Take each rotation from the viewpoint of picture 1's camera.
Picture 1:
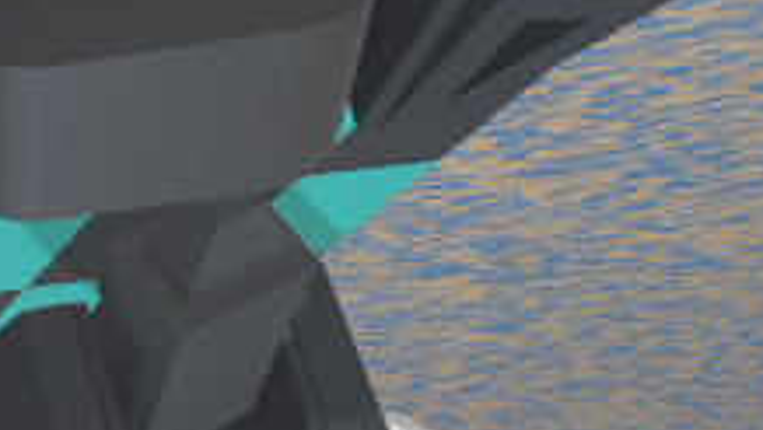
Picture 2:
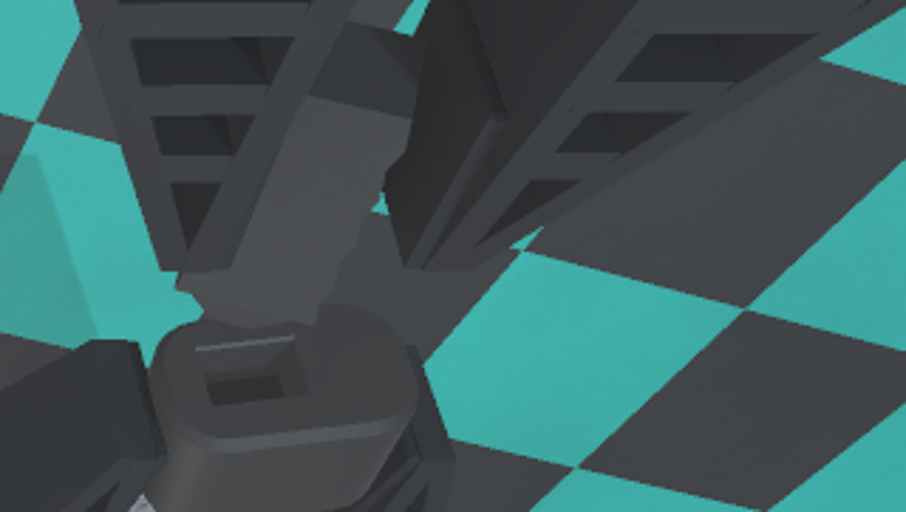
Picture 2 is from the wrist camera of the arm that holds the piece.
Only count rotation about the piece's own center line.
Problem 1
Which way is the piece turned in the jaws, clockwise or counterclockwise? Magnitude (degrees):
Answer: counterclockwise, 19.6 degrees

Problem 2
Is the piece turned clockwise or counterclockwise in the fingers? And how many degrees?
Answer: counterclockwise, 19.6 degrees
